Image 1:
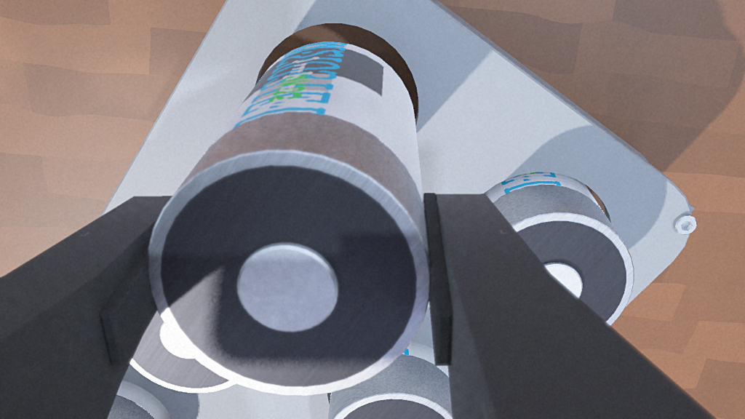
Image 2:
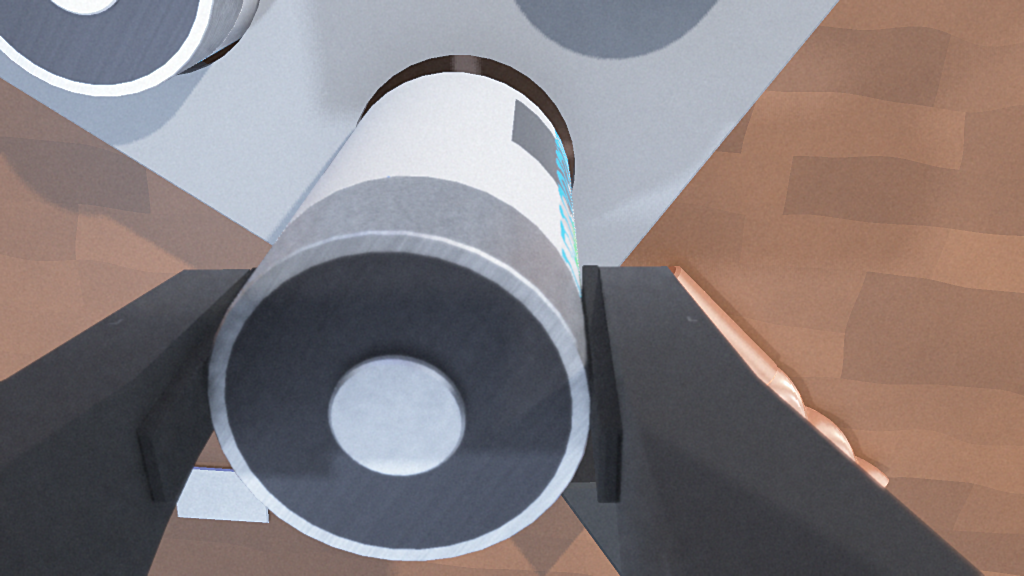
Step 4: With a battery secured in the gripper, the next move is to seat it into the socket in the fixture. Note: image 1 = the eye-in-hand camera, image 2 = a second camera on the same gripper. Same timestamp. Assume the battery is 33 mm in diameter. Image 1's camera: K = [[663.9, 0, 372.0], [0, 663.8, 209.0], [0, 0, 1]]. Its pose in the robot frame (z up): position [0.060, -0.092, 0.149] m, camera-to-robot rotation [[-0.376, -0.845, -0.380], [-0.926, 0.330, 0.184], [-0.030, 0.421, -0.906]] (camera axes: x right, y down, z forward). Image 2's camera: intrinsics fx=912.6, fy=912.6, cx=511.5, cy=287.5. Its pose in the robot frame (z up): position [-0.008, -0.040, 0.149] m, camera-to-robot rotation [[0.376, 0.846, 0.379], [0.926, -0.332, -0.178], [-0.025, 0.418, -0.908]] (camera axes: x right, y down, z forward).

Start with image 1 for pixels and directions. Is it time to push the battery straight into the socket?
Yes. It's lined up and straight, so guide it straight in.
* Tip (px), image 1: [332, 125]
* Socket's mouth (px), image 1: [336, 107]
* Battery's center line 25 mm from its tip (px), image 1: [319, 171]
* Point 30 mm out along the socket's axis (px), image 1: [322, 157]
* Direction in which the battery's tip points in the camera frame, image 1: [0.03, -0.42, 0.91]
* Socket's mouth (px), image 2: [462, 169]
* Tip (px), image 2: [457, 185]
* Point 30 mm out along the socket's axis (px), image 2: [444, 240]
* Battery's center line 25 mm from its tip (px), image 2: [440, 251]
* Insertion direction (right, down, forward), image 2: [0.03, -0.42, 0.91]
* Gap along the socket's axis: 0.0101 m
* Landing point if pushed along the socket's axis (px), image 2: [462, 165]
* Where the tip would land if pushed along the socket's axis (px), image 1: [336, 110]
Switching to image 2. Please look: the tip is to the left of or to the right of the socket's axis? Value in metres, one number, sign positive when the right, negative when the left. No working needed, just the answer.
-0.0002
